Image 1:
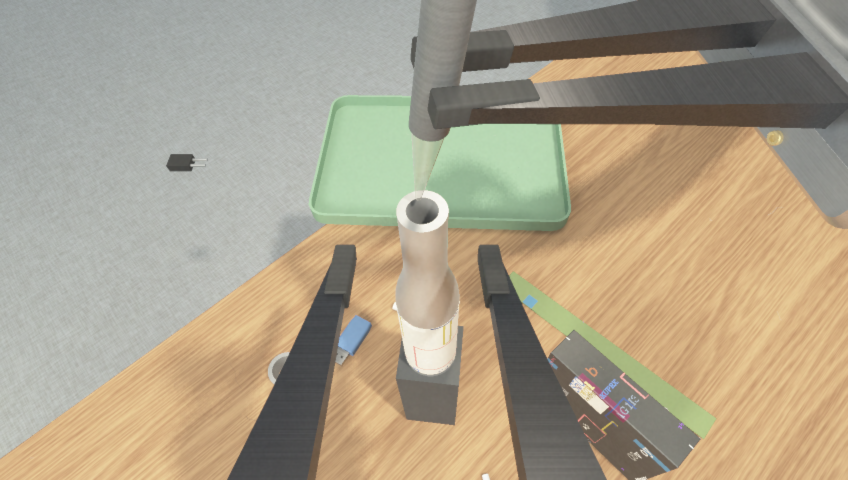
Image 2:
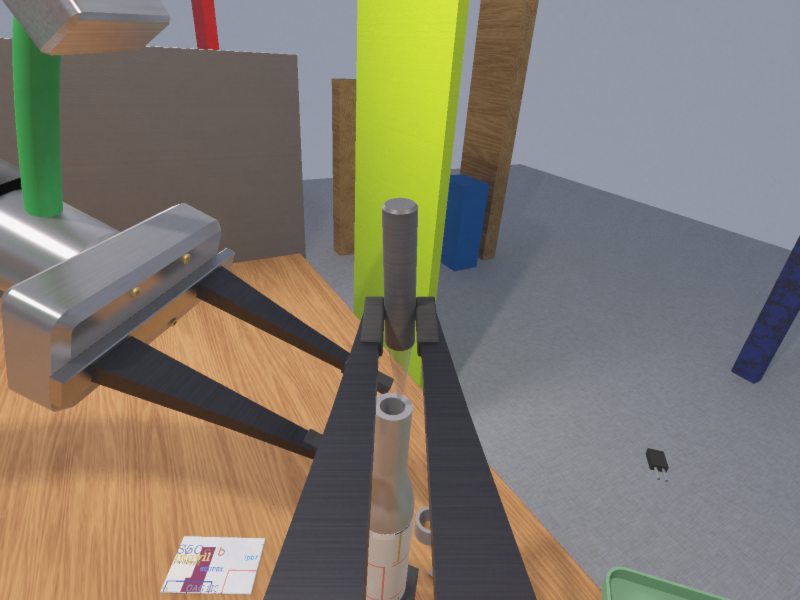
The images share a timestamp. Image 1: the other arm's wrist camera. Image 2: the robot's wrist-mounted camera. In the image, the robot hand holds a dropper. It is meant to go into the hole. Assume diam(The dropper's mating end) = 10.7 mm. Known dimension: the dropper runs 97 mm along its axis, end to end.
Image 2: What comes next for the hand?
Swing the dropper's rear end 3° to the right and 7° further from the camera, pivoting on its bottom. Move the dropper 3.2 mm to the left and 0.8 mm nearer to the camera. Then slide it straight in.
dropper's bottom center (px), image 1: [418, 198]
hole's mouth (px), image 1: [422, 210]
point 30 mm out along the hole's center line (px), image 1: [418, 152]
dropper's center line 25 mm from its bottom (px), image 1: [425, 150]
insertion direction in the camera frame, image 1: [0.04, 0.53, 0.85]
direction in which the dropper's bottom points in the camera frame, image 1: [-0.09, 0.50, 0.86]
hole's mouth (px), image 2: [392, 406]
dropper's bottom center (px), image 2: [399, 400]
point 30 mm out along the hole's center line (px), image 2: [396, 352]
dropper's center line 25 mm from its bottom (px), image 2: [399, 360]
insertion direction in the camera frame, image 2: [-0.06, 0.88, 0.48]
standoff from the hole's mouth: 3.3 mm
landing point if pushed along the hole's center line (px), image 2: [399, 405]
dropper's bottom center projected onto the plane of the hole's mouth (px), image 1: [418, 204]
